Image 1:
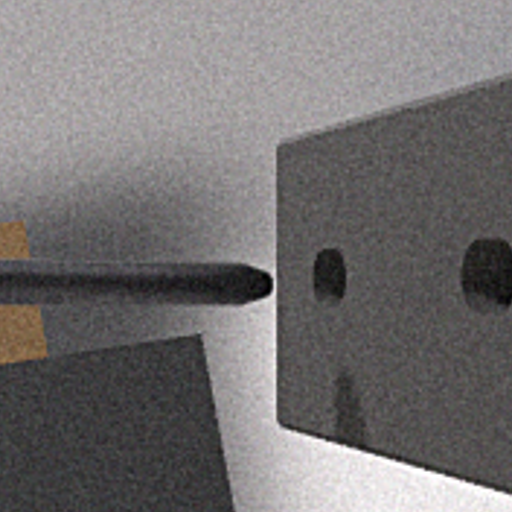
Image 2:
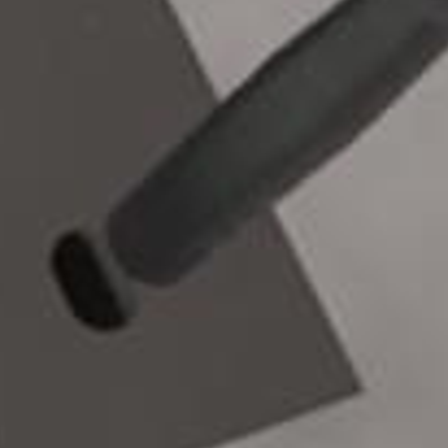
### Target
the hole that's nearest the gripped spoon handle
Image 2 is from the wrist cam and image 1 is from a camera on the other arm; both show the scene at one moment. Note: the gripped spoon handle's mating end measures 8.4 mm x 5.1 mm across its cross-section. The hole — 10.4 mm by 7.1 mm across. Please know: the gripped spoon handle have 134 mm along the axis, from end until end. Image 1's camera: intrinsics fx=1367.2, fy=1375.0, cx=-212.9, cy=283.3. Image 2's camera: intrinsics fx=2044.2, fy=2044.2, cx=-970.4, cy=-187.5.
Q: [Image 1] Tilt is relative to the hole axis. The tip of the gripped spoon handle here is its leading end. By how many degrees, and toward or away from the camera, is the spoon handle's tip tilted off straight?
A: 16 degrees, away from the camera.

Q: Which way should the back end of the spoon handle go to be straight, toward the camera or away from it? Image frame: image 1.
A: Away from the camera, by 16°.

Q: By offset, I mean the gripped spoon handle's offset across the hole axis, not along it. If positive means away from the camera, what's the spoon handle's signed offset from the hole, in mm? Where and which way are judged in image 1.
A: -2.2 mm

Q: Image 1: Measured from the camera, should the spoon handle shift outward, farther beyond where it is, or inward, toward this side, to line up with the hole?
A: Outward

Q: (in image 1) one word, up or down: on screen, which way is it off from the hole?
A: down

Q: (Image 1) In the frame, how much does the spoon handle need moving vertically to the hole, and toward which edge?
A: 0.8 mm, toward the top edge

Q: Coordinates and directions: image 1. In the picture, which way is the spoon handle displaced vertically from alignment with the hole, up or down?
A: Down
